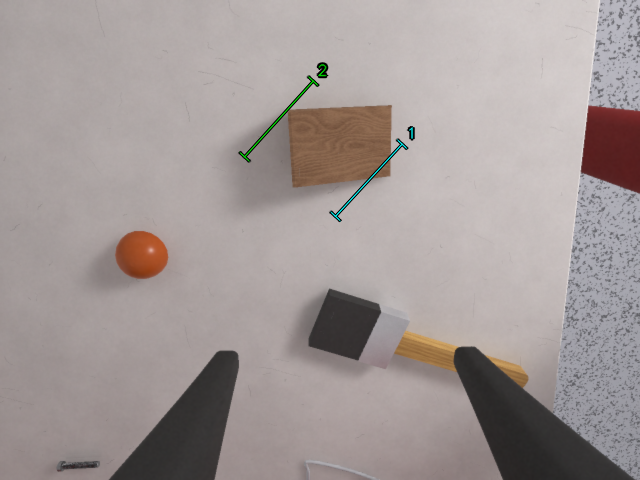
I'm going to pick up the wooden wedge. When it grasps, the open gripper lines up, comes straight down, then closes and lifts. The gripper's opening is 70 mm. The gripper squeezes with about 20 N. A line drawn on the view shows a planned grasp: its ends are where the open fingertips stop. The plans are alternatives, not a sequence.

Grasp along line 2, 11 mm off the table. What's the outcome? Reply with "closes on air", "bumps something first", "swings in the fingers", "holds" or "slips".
slips

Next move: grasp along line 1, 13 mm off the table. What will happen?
The fingers miss it, and close on air.
